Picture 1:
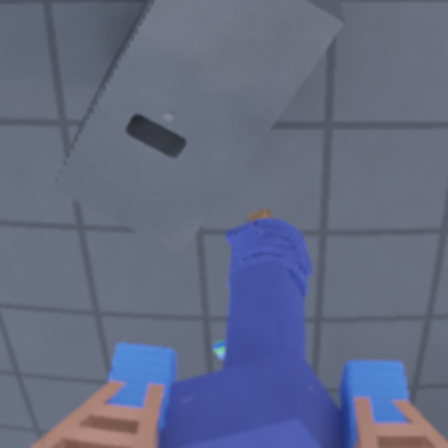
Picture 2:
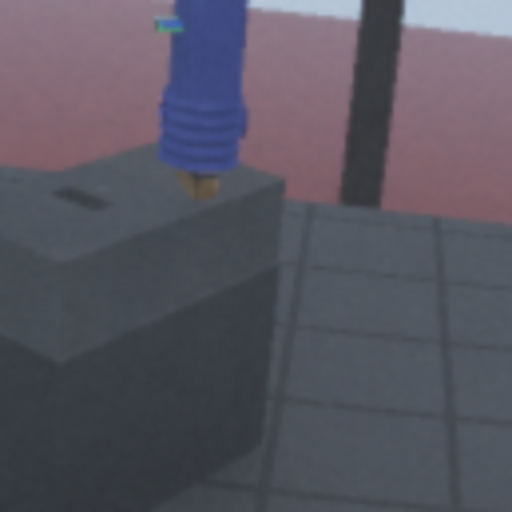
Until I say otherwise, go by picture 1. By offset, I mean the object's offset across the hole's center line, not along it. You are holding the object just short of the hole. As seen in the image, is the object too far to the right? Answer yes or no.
Yes

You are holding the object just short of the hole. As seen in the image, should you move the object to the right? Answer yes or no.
No

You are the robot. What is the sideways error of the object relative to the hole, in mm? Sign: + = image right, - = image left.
+26 mm

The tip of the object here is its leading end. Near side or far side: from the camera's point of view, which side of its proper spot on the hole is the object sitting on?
Far side

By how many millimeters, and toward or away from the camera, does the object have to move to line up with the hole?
12 mm toward the camera.

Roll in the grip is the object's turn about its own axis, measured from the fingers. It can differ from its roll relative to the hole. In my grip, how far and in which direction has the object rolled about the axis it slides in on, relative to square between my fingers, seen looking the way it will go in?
30° counterclockwise

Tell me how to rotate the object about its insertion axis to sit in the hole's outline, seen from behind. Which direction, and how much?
Counterclockwise, 33 degrees

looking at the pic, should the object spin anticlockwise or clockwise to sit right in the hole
anticlockwise
